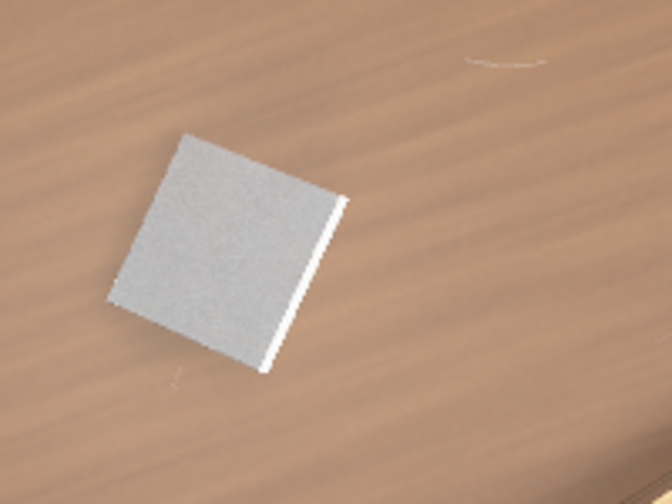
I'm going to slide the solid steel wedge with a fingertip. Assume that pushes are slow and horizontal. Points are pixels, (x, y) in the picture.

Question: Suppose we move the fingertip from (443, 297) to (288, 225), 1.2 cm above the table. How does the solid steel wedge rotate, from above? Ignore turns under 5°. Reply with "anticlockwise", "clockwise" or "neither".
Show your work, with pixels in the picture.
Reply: In the picture, it goes mostly left.
The center of mass is at (243, 260).
The push's line passes above the center of mass.
Pushing left, above the center of mass, turns it counterclockwise.
Answer: anticlockwise
